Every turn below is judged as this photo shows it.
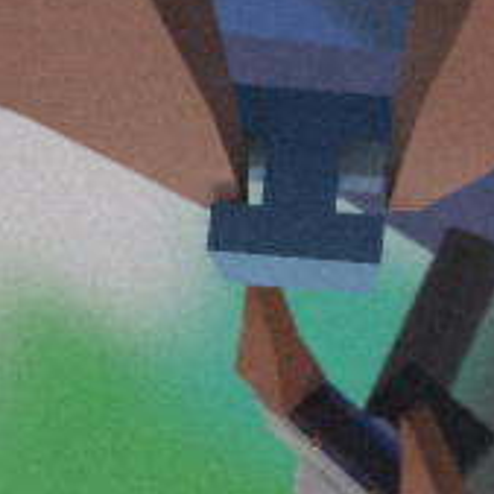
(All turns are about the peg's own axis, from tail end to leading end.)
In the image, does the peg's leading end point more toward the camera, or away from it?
Away

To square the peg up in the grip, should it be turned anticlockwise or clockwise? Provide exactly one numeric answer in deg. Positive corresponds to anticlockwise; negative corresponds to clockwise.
6
